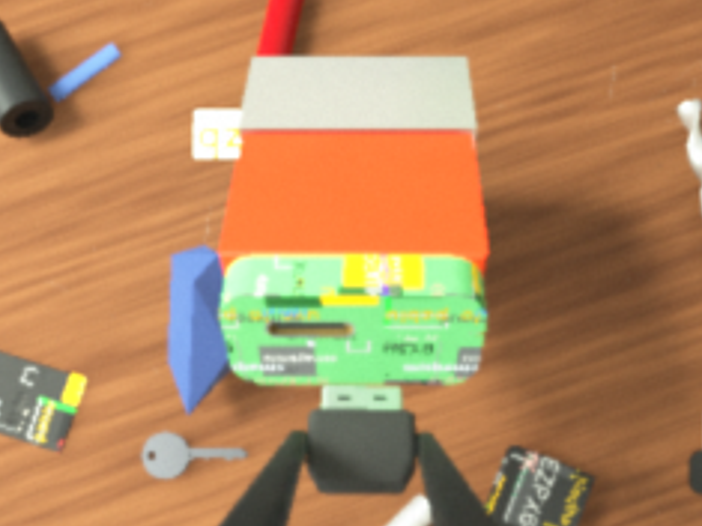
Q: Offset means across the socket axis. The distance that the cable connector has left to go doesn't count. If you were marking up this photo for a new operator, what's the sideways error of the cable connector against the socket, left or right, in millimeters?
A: Right, 14.1 mm
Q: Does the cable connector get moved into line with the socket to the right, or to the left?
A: left
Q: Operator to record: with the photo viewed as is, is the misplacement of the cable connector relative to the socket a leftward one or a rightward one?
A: Rightward
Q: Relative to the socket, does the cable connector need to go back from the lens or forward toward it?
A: Forward toward the lens, 14.1 mm.
